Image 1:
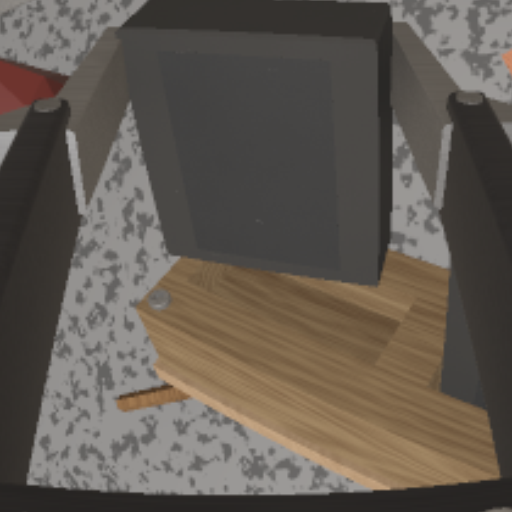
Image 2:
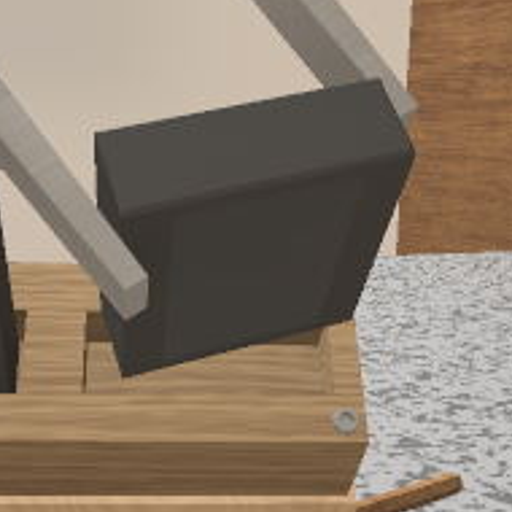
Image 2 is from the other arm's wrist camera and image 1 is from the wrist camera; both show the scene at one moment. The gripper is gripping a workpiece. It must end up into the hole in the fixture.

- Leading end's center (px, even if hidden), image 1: [279, 248]
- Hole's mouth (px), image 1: [297, 290]
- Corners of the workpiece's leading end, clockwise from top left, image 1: [196, 214], [387, 240], [375, 286], [172, 255]
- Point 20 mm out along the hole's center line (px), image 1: [288, 243]
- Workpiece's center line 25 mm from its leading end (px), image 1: [270, 175]
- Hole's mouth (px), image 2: [209, 353]
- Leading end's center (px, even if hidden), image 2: [227, 316]
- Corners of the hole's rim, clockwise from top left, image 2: [86, 311], [327, 315], [335, 396], [81, 394]
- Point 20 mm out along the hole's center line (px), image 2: [214, 309]
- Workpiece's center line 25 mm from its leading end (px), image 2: [236, 262]
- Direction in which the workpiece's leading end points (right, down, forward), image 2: [-0.12, 0.47, 0.87]
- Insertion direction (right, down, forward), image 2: [-0.11, 0.56, 0.82]
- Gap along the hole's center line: 16.7 mm
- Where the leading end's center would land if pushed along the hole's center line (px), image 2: [222, 353]
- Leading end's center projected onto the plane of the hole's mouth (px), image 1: [287, 286]

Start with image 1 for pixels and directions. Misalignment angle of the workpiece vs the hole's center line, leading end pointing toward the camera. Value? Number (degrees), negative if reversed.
+4.3

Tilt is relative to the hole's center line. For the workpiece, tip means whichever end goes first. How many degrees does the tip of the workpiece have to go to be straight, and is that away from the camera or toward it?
4.3°, away from the camera

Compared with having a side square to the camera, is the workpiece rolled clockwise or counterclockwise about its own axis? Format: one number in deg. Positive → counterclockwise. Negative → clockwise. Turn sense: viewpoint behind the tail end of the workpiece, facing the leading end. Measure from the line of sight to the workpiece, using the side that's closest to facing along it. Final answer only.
-21.4

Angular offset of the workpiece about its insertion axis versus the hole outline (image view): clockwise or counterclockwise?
counterclockwise

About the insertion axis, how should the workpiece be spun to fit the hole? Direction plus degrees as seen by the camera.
CW 16.7°

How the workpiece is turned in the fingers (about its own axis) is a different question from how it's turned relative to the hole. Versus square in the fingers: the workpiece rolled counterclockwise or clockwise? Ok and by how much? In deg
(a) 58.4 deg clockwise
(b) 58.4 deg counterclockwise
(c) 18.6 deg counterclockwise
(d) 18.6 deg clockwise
d

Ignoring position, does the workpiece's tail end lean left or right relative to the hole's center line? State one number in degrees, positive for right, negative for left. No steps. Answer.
+3.6

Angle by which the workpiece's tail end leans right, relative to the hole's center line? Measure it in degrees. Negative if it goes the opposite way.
+3.6

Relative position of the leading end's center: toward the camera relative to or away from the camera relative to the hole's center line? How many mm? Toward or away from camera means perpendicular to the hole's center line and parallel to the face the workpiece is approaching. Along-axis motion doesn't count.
Away, 2.0 mm

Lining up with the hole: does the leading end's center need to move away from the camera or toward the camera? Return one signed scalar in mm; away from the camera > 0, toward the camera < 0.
-2.0
